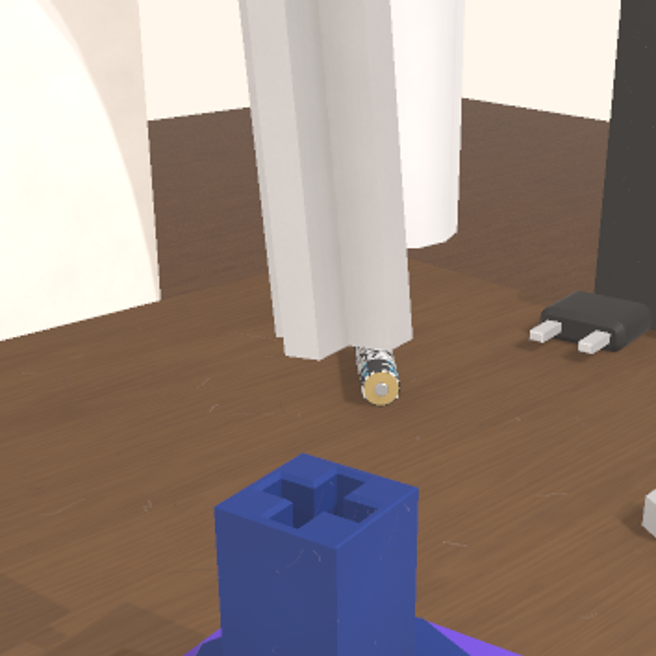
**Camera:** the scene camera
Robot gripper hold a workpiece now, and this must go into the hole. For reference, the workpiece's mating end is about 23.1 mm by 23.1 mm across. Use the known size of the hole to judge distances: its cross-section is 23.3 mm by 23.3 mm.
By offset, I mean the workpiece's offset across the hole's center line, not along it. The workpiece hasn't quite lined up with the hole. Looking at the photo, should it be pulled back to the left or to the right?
It should be pulled back to the left.
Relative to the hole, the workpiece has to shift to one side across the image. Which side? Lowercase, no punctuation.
left
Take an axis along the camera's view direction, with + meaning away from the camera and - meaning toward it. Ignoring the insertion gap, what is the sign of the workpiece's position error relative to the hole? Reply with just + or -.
-
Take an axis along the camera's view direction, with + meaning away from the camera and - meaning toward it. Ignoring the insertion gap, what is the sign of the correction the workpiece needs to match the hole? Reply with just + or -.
+
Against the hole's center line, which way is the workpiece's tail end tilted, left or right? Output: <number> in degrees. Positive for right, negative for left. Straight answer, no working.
-4.7
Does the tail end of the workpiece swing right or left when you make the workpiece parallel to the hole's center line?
right
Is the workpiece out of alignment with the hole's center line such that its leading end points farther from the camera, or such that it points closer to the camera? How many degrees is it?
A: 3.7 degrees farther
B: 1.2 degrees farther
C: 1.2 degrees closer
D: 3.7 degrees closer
D
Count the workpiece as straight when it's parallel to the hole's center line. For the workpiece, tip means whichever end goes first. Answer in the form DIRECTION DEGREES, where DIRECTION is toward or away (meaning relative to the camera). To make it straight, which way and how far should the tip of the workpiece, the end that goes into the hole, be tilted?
away 3.7
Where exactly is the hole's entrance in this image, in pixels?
(318, 495)
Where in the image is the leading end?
(343, 337)
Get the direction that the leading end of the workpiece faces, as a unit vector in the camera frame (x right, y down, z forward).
[0.07, 0.93, 0.37]
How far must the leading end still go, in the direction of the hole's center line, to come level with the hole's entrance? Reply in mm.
38.9 mm
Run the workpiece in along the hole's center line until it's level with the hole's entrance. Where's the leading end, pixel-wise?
(343, 539)
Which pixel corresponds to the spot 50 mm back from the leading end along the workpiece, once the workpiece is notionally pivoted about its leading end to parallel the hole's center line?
(341, 20)
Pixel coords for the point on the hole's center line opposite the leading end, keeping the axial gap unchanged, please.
(315, 305)
